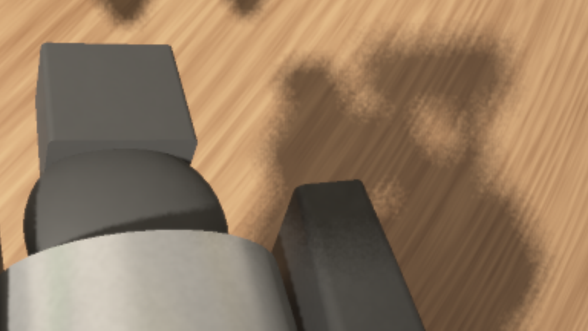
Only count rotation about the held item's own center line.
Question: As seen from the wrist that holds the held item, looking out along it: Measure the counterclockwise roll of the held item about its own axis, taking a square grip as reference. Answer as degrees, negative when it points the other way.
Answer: -6
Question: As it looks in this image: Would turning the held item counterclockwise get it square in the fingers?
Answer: yes
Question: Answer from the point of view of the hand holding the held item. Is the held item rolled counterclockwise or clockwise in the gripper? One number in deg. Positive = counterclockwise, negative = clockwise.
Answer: -6
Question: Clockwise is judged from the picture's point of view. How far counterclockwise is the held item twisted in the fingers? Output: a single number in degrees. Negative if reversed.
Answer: -6
